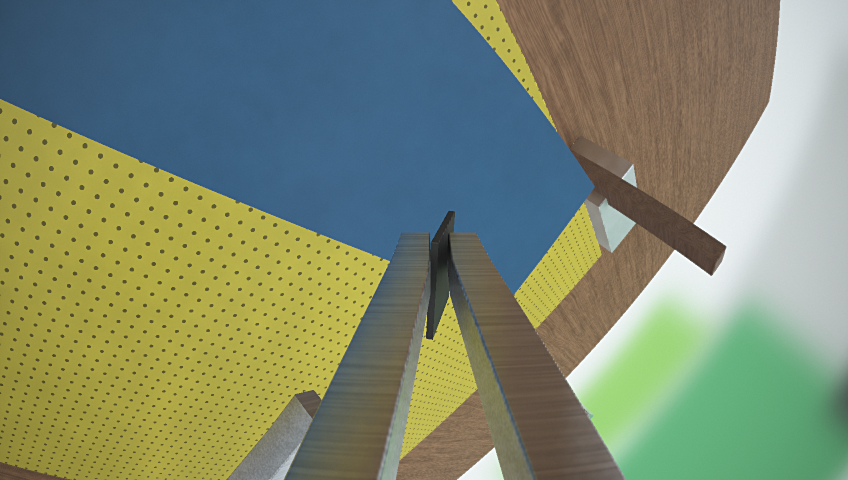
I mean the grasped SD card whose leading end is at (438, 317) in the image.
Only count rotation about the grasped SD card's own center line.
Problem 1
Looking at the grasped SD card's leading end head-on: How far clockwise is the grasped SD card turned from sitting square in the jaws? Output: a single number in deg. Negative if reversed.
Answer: -14
